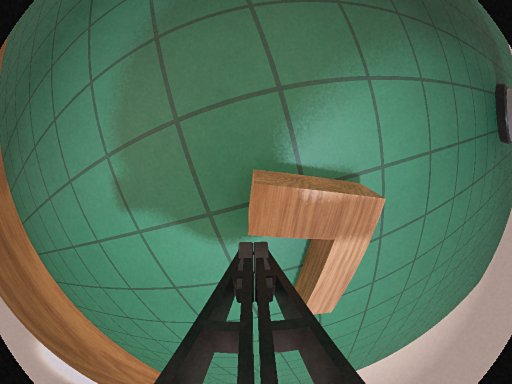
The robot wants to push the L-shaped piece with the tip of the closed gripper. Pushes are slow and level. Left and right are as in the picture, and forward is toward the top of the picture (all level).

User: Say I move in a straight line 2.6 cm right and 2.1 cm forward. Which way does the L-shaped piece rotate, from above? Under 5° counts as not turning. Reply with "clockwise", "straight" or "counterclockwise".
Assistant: clockwise
